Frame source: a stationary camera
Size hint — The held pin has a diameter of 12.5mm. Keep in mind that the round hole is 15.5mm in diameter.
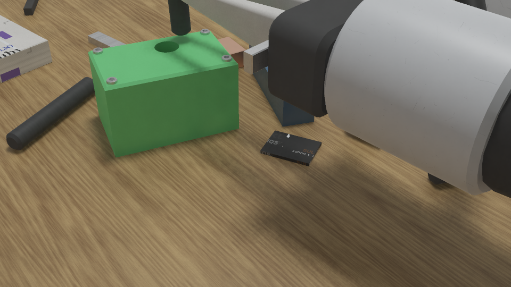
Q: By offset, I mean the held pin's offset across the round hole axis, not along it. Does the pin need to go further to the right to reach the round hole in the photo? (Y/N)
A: N

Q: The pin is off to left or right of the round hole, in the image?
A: Right

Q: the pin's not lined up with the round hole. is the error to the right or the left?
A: to the right

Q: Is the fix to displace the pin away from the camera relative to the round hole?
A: No

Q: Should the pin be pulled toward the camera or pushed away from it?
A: pulled

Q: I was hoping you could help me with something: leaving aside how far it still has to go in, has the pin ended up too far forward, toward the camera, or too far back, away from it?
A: back
